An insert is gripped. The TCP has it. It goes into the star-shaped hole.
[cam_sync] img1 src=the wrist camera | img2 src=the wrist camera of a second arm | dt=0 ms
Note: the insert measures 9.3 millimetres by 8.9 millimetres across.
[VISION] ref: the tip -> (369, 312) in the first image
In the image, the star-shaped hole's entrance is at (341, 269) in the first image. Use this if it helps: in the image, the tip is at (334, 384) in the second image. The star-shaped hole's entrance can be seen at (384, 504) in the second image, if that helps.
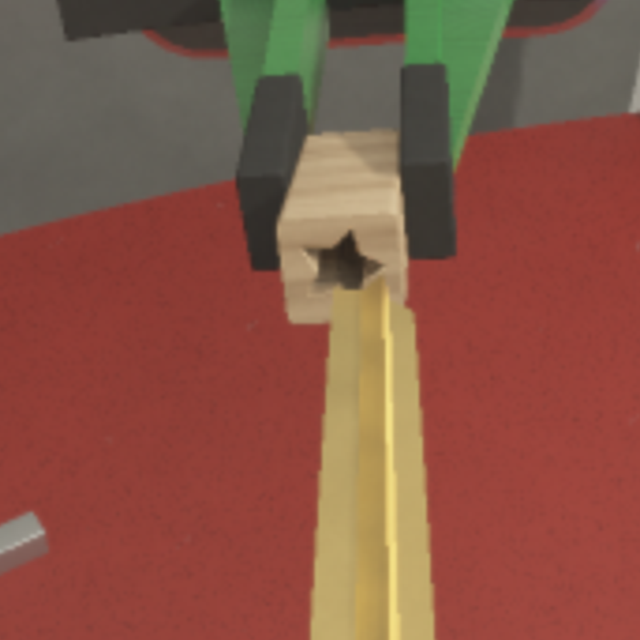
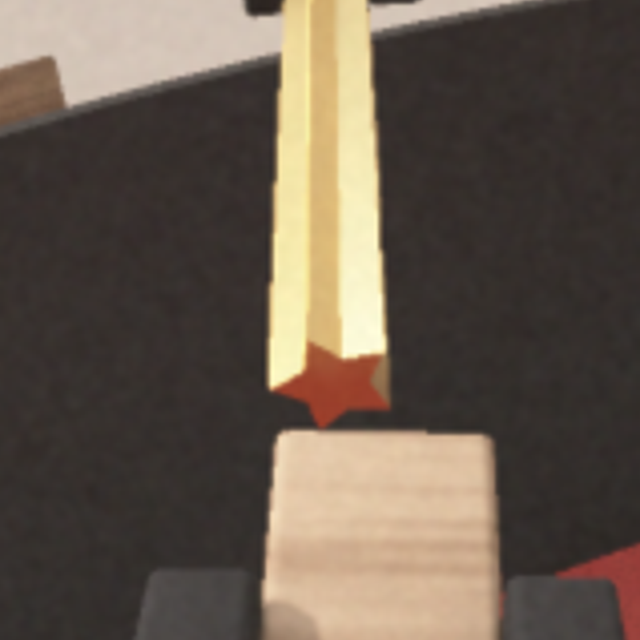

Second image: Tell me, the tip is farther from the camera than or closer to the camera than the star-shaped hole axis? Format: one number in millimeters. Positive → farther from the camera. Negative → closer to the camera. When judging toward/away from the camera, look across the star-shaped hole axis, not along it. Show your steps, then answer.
The second image: tip at (334, 384), star-shaped hole at (384, 504)
The first image: tip at (369, 312), star-shaped hole at (341, 269)
Let g be the gap along the axis, d the offset away from the second image's camera, and s the offset to the right in the second image
s ≈ -3.9 mm
In the second image it looks 9.0 mm out along the axis: 0.73 g - 0.69 d - 0.02 s = 9.0
In the first image it looks 4.2 mm out along the axis: 0.38 g + 0.89 d + 0.26 s = 4.2
Solving: g = 12.7 mm, d = 0.5 mm
Answer: +0.5
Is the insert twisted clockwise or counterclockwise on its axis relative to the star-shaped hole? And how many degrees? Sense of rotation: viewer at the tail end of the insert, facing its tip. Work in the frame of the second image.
clockwise, 5°
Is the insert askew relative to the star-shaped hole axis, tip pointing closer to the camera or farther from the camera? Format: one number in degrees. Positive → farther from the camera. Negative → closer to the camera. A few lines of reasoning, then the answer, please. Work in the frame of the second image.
Tip at (334, 384)
50 mm back along its center line: (330, 52)
If it were straight, that would be at (352, 58)
The difference has a component of 4.7 px closer to the camera
At about 8.47 px/mm, that's 4.7 / 8.47 = 0.6 mm
Its tail end leans asin(0.6 / 50) = 1° that way, so its tip points farther from the camera
Answer: +1
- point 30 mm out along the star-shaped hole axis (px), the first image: (322, 379)
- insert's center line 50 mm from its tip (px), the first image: (368, 554)
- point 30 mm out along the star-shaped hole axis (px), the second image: (388, 244)
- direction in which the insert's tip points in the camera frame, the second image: [0.02, 0.80, -0.59]
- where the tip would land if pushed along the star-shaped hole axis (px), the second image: (327, 507)
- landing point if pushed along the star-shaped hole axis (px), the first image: (374, 270)
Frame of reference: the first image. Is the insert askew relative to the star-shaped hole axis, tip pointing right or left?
left
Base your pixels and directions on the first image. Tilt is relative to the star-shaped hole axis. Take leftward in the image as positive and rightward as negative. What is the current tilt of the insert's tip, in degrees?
2°
